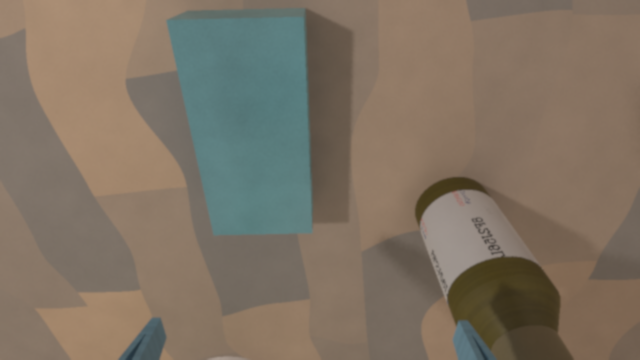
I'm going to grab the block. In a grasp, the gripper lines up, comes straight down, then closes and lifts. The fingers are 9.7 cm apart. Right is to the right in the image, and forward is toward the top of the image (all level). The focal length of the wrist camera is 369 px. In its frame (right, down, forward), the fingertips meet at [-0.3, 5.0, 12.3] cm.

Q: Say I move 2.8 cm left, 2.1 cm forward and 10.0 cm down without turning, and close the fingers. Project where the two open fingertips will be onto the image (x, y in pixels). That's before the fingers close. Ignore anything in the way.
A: [168, 139] and [350, 143]

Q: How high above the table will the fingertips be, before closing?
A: 1.6 cm

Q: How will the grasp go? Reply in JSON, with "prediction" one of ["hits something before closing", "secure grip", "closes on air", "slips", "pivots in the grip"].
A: {"prediction": "secure grip"}

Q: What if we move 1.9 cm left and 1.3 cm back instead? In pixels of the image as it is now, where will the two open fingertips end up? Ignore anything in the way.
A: [117, 351] and [394, 353]

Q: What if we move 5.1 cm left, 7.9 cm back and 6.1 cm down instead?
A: [142, 325] and [309, 326]

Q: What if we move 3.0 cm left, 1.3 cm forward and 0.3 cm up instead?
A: [52, 309] and [371, 312]

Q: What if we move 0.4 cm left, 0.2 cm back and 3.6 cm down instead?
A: [186, 256] and [417, 258]
